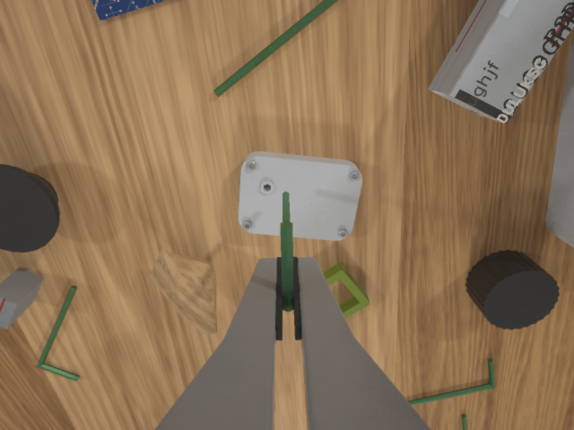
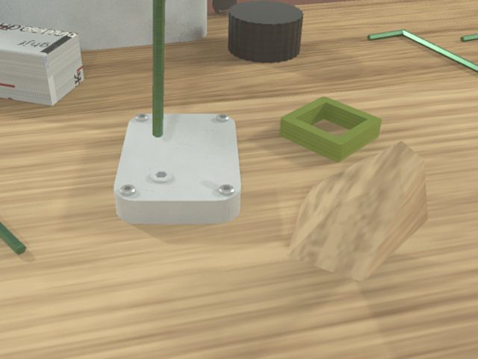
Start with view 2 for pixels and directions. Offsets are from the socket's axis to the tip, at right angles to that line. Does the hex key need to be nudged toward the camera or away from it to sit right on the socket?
Toward it

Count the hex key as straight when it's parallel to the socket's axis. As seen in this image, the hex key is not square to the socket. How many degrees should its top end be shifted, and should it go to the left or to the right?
3 degrees, to the left
